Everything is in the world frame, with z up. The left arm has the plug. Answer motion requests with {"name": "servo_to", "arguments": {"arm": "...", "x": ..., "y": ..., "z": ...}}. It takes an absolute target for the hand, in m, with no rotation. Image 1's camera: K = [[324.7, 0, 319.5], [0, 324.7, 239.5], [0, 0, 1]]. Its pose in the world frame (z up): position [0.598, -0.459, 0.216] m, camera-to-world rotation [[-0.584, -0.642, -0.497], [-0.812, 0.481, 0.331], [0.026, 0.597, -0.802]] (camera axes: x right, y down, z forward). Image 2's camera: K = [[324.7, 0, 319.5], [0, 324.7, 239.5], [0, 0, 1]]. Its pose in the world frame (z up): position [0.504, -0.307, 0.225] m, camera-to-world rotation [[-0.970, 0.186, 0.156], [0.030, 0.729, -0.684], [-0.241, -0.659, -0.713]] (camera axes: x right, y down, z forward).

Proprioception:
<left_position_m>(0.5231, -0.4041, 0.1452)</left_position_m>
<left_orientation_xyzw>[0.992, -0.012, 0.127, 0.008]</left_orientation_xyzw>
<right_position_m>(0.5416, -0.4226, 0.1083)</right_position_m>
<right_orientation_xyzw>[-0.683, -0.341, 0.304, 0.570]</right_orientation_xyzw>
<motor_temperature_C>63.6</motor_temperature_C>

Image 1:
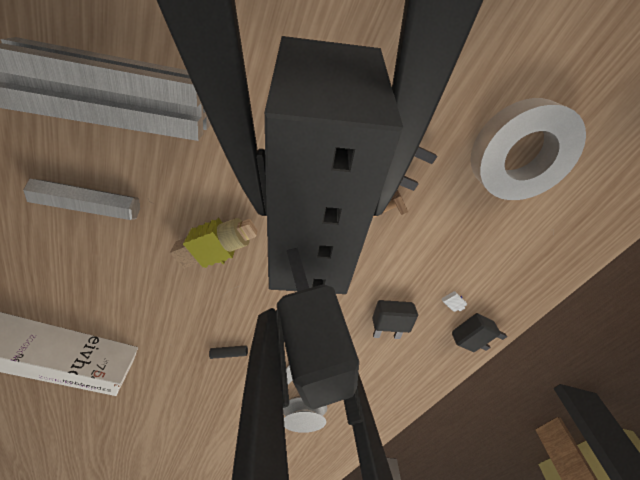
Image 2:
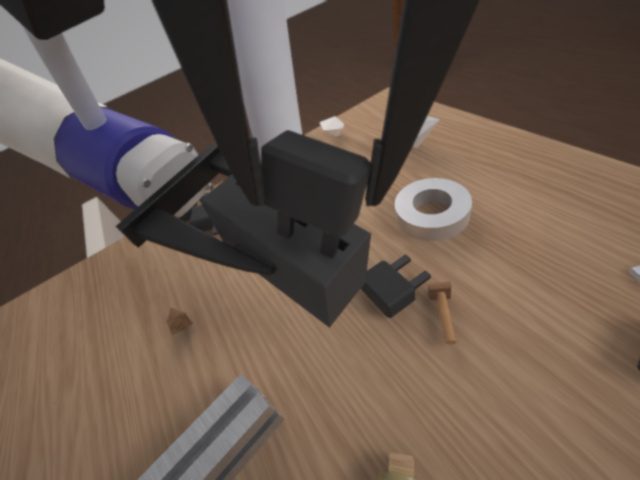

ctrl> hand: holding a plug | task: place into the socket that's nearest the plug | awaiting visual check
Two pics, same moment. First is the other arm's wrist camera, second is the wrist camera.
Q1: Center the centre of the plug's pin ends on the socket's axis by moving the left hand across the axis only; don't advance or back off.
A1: {"name": "servo_to", "arguments": {"arm": "left", "x": 0.5163, "y": -0.4110, "z": 0.1452}}

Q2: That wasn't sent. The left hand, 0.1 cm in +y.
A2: {"name": "servo_to", "arguments": {"arm": "left", "x": 0.5231, "y": -0.4031, "z": 0.1452}}
